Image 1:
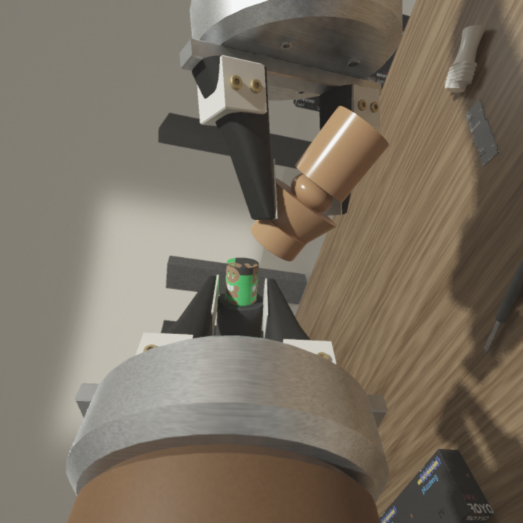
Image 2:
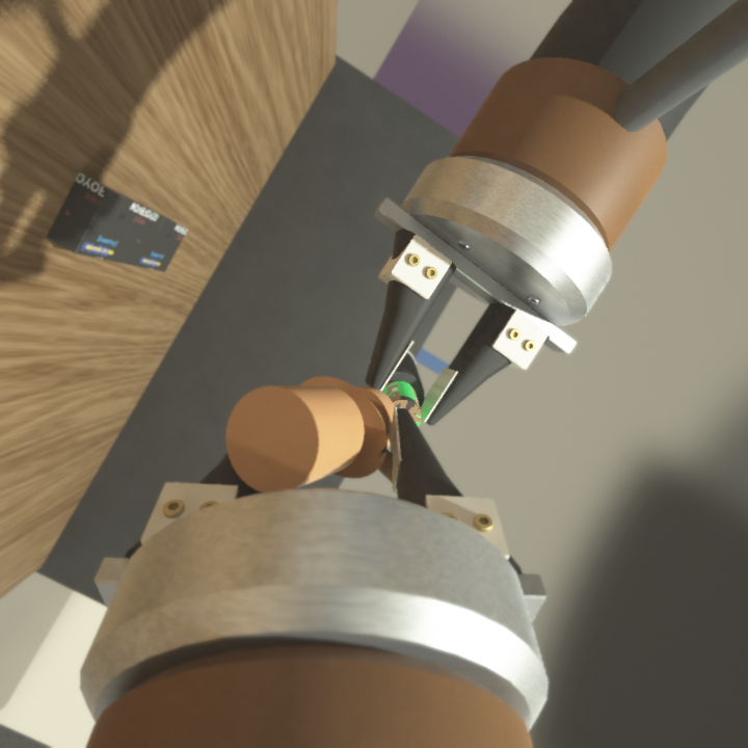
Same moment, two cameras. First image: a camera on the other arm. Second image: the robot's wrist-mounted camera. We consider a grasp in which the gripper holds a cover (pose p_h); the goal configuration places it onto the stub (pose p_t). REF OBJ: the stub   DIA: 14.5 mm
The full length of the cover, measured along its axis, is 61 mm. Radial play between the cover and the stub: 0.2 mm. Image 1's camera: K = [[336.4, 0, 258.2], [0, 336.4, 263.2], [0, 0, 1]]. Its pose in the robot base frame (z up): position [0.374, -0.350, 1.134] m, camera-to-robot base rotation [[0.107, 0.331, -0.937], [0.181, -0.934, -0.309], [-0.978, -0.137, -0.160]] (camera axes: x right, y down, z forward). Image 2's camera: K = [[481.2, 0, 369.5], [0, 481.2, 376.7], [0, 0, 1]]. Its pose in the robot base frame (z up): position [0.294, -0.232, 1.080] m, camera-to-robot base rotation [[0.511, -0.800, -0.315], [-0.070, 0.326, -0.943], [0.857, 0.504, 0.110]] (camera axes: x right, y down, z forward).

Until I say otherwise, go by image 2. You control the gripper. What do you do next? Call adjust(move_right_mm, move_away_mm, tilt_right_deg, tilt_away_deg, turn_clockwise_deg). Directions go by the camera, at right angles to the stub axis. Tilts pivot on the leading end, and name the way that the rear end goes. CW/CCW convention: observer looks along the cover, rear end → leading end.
adjust(13.4, 4.3, 19, 26, 0)
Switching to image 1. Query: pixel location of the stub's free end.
(242, 262)
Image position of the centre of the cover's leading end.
(271, 244)
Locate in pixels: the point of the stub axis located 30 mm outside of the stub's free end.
(246, 194)
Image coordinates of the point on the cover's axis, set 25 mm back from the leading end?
(306, 200)
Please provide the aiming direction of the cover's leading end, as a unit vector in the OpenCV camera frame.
[-0.58, 0.74, 0.33]
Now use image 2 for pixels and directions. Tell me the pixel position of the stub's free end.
(401, 417)
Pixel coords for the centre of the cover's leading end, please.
(365, 421)
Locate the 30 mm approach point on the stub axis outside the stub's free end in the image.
(410, 460)
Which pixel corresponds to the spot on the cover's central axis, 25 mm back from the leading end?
(335, 427)
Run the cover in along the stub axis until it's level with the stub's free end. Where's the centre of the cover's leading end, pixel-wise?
(365, 411)
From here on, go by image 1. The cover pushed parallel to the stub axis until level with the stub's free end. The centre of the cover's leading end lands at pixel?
(270, 260)
